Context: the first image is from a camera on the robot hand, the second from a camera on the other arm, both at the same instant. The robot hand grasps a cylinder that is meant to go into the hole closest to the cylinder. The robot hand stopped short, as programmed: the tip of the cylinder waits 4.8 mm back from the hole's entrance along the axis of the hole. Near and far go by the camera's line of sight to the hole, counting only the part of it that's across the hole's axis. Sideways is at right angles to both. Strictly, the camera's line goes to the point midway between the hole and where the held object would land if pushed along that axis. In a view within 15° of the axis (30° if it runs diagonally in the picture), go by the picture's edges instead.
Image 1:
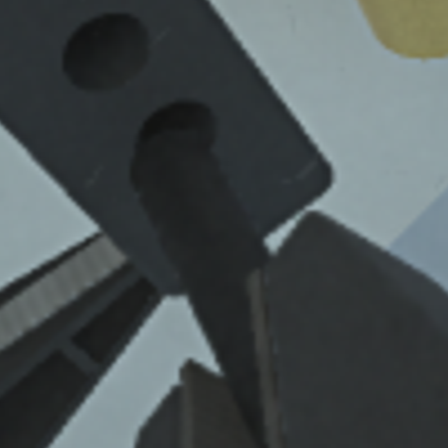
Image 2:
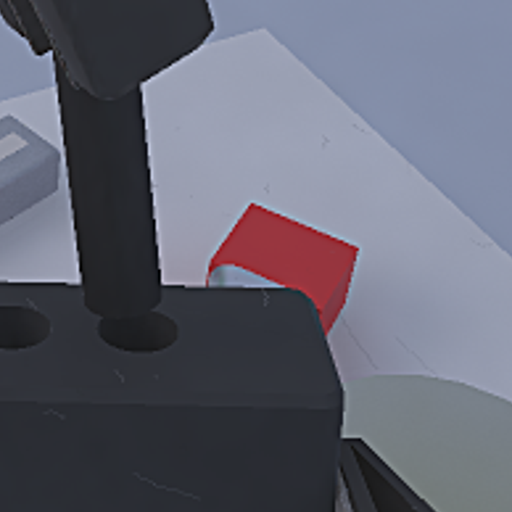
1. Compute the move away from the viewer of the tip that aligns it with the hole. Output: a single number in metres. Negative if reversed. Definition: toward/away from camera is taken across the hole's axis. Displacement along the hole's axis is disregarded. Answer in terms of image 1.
0.002

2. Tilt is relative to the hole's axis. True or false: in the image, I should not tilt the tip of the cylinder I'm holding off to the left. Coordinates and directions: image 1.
False

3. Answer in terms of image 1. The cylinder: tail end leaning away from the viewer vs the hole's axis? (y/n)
no
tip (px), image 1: (171, 166)
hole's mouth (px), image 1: (177, 137)
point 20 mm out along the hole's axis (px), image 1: (262, 269)
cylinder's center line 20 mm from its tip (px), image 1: (238, 293)
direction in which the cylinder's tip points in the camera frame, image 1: [-0.25, -0.40, 0.88]
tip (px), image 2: (122, 296)
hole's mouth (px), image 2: (137, 329)
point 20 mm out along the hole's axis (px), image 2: (144, 149)
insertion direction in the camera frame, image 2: [-0.01, 0.96, 0.29]
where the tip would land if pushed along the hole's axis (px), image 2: (121, 338)
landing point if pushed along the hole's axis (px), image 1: (153, 137)
